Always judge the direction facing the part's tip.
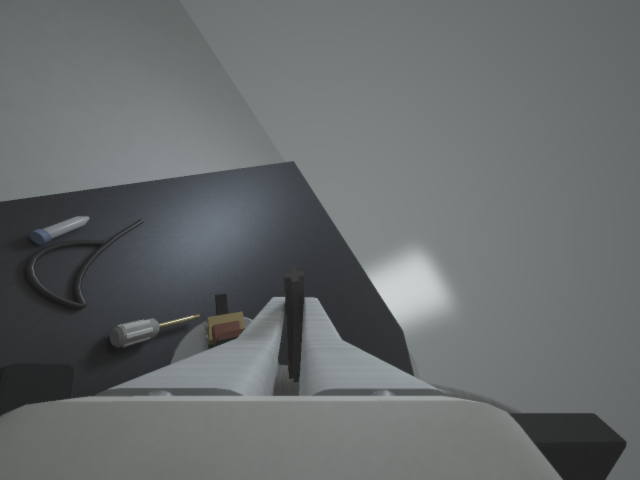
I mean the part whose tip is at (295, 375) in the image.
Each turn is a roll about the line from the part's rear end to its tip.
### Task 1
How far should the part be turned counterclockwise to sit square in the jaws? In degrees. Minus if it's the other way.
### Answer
+12
